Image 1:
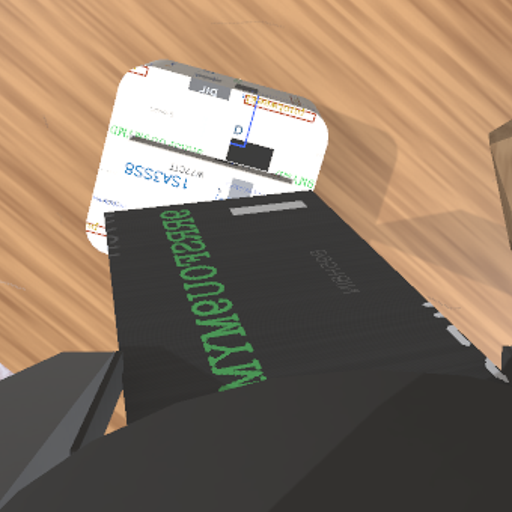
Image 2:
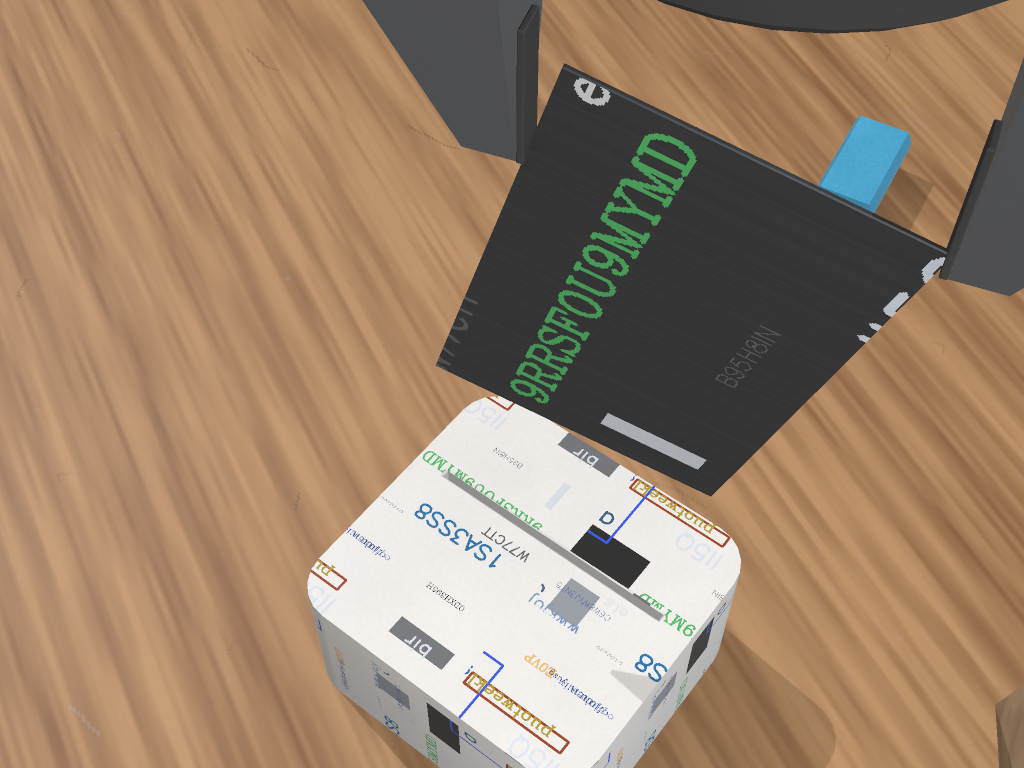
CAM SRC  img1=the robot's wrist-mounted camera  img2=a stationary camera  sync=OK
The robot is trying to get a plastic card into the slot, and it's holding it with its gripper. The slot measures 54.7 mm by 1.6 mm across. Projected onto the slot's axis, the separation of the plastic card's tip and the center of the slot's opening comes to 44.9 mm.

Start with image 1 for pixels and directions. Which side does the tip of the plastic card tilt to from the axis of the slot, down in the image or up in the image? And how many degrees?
up, 5 degrees

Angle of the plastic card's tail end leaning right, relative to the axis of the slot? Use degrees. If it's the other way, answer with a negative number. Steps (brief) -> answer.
Tip at x=211, y=201
50 mm back along its center line: x=264, y=294
If it were straight, that would be at x=187, y=278
The difference has a component of 76.4 px right
At about 5.49 px/mm, that's 76.4 / 5.49 = 13.9 mm
Its tail end leans asin(13.9 / 50) = 16° that way, so its tip points left
=> 16

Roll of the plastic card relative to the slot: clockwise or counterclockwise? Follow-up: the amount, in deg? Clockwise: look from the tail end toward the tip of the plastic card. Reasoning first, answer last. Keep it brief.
Across its tip, its midline runs from x=109, y=213 to x=306, y=191
Matched to the slot, that would run from x=112, y=183 to x=302, y=218
So it's rolled about 17° counterclockwise
=> counterclockwise, 17 degrees

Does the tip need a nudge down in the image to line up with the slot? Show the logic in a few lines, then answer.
Tip at x=211, y=201, slot at x=211, y=159
Gap along the axis ≈ 44.9 mm
Pushed straight in, it lands at x=223, y=163
Its miss has a component of 4.1 px down in the image
Scale that way ≈ 3.02 px/mm
Offset = 4.1 / 3.02 = 1.4 mm
=> no

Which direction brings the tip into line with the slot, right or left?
left

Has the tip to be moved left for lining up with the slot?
yes
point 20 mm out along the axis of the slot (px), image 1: x=205, y=174
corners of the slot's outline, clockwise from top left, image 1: x=132, y=135, x=290, y=179, x=289, y=183, x=131, y=140
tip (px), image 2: x=574, y=429
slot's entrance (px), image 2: x=549, y=542
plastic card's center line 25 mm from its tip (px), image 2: x=615, y=369
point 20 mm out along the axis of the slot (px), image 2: x=552, y=490
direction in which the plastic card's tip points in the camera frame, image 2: [-0.23, 0.42, 0.88]
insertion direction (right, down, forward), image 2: [0.00, 0.59, 0.81]
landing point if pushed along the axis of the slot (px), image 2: x=566, y=554
